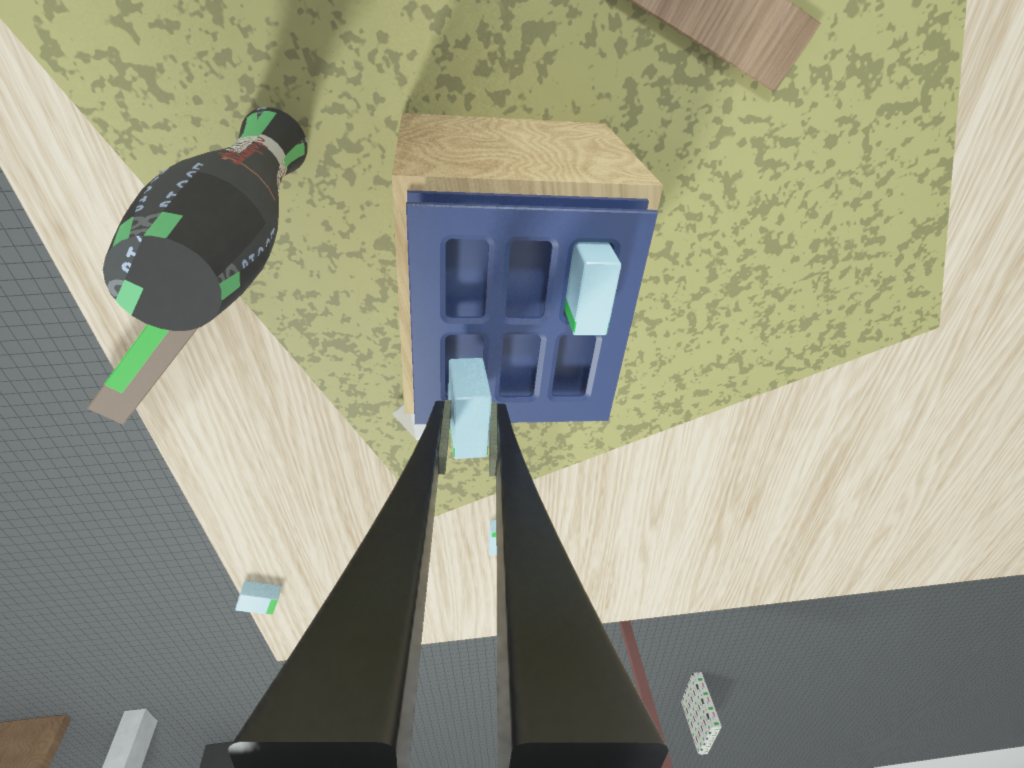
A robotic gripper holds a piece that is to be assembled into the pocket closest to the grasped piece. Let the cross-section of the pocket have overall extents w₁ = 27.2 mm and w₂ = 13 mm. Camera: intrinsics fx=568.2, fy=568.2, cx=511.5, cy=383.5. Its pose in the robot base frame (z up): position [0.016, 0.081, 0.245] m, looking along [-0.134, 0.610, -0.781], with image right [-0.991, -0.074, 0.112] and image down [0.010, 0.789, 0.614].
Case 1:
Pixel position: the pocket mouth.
x=464, y=369
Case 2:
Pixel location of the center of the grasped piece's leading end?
x=465, y=388
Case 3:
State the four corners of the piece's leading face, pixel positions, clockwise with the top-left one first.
x=450, y=359, x=481, y=358, x=478, y=415, x=449, y=416
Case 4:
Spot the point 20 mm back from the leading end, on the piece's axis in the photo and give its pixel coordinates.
x=471, y=428
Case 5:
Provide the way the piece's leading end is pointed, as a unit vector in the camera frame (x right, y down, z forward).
[-0.17, -0.61, 0.77]
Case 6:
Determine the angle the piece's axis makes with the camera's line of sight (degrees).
39°
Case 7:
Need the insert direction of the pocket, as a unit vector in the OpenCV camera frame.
[-0.11, -0.61, 0.78]
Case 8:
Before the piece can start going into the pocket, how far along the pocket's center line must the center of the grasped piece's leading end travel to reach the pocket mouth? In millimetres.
9.1 mm
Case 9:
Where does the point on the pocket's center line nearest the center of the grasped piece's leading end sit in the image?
x=465, y=385
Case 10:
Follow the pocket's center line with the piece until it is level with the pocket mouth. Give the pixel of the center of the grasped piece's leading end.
x=463, y=372
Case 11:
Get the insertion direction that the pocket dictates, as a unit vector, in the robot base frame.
[0.00, 0.00, -1.00]
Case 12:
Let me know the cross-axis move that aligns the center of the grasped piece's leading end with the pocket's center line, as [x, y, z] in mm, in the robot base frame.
[0.0, -1.3, 0.0]
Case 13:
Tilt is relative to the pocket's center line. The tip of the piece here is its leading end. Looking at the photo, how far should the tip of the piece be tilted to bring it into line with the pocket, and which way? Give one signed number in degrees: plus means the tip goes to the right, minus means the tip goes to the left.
3°
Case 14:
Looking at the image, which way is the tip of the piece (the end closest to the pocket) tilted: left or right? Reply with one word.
left
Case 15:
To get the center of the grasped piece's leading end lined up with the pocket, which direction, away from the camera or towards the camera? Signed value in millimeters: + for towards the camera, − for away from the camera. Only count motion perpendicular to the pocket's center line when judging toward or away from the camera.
1.3
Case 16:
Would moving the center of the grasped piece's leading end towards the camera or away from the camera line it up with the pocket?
towards
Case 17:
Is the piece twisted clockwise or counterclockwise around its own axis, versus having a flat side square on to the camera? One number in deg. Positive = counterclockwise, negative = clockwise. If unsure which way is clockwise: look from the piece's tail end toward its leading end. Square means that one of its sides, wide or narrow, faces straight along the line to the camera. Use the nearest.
-9
